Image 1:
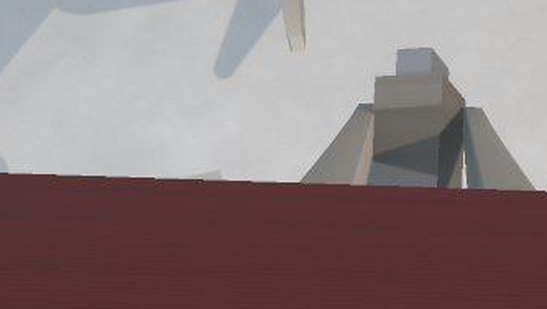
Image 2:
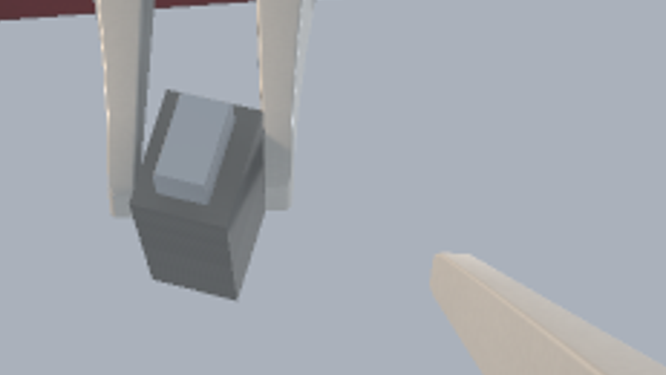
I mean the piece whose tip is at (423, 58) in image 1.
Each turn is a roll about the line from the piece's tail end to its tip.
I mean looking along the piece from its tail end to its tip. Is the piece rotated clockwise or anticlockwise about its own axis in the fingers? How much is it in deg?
anticlockwise, 18.0°

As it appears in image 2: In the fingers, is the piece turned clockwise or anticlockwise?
clockwise

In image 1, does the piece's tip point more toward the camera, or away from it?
away

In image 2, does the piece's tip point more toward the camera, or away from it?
toward

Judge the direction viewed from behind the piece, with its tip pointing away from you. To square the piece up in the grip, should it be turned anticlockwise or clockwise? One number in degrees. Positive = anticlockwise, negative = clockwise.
-18.0
